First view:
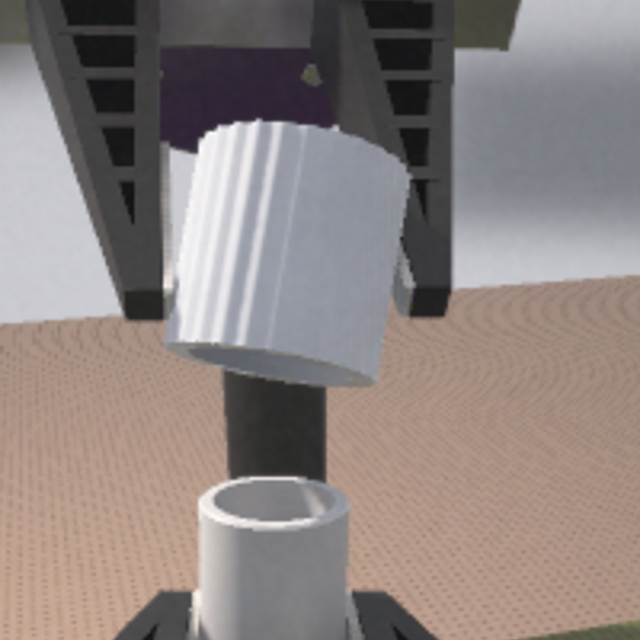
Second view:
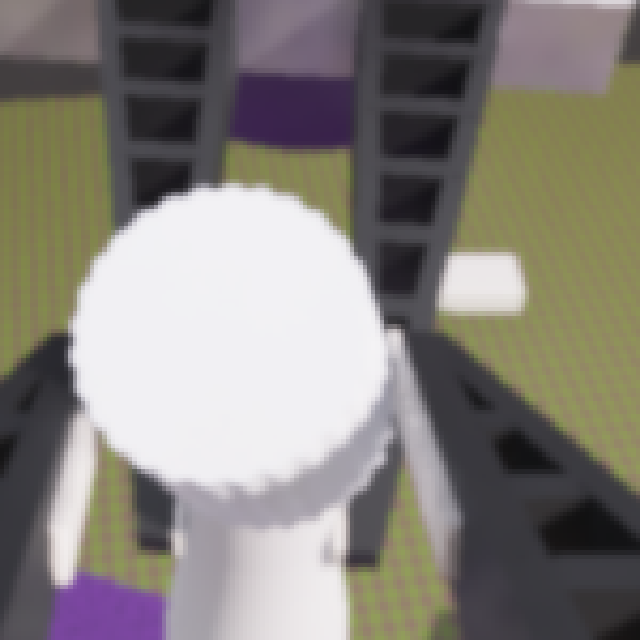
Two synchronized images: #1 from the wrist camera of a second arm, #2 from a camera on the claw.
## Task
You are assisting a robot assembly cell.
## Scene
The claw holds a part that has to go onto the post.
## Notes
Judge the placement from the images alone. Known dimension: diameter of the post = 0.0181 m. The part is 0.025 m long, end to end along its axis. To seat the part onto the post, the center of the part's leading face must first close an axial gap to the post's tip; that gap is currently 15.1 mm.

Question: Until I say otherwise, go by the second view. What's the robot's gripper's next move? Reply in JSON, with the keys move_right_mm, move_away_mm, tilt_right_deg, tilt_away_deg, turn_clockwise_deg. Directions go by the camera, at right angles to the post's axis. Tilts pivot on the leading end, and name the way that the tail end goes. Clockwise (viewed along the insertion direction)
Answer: {"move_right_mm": -0.4, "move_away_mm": 5.2, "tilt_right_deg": 10, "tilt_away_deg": 19, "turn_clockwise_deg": 0}
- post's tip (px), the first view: (274, 499)
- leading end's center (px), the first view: (269, 366)
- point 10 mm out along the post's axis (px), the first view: (274, 418)
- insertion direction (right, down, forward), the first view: [0.00, 0.96, 0.29]
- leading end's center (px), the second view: (269, 400)
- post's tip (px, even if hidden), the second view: (263, 434)
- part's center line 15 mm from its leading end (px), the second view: (241, 359)
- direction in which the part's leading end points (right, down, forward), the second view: [0.18, 0.44, 0.88]
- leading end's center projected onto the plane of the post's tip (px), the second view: (265, 475)
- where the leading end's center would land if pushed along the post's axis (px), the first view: (269, 485)
